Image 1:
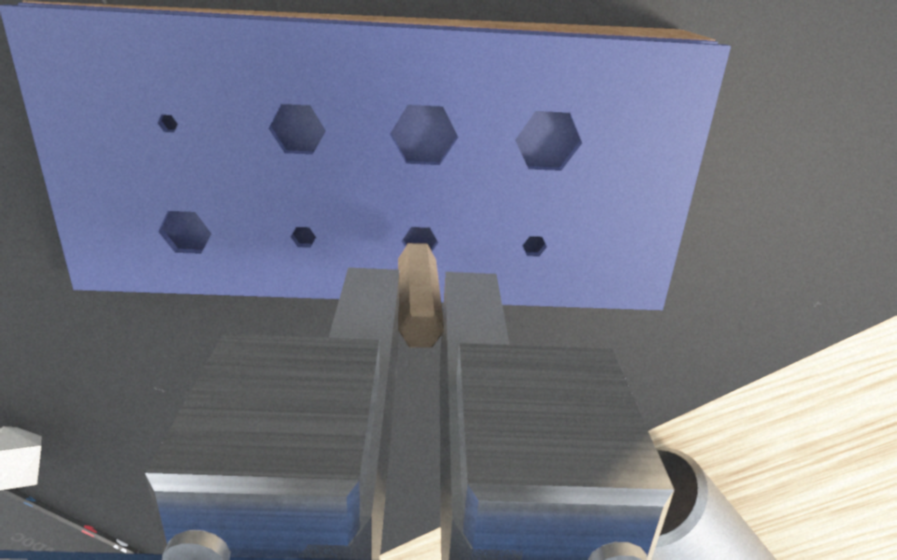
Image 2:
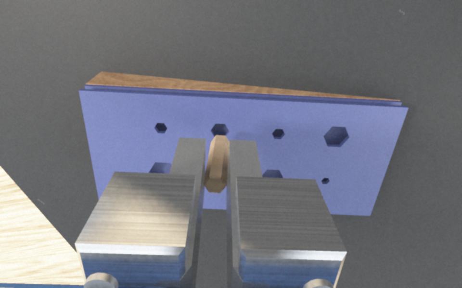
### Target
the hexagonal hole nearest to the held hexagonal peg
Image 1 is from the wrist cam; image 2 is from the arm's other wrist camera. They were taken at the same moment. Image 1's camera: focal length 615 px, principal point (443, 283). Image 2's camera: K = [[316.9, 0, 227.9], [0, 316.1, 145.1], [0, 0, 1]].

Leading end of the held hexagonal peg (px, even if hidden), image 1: (416, 258)
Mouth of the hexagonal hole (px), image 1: (420, 241)
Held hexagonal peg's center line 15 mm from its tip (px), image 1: (419, 293)
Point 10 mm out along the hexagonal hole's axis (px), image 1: (419, 262)
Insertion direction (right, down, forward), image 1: [-0.02, -0.47, 0.88]
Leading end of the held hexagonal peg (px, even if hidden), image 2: (220, 142)
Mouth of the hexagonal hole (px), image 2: (219, 131)
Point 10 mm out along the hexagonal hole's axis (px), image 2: (219, 142)
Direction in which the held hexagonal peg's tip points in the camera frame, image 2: [0.04, -0.50, 0.86]
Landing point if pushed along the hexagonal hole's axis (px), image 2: (221, 132)
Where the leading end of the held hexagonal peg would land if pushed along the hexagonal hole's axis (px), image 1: (417, 239)

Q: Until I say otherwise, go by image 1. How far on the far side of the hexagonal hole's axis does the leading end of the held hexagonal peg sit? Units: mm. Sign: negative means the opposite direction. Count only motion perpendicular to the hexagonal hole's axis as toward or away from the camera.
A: 0

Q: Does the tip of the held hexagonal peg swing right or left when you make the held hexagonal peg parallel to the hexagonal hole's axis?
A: Right

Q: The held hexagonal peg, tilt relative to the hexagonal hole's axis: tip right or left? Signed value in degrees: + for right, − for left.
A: -2.3

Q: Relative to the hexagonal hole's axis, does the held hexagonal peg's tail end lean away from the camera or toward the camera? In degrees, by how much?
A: 1.3° toward

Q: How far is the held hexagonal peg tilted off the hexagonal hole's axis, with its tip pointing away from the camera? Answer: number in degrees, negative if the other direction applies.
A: 1.3
